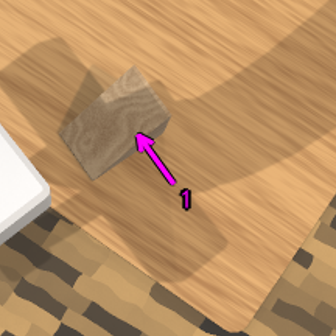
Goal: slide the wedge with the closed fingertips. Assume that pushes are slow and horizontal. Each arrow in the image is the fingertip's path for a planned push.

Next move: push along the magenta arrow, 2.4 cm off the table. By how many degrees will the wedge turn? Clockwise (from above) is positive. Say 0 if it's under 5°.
0
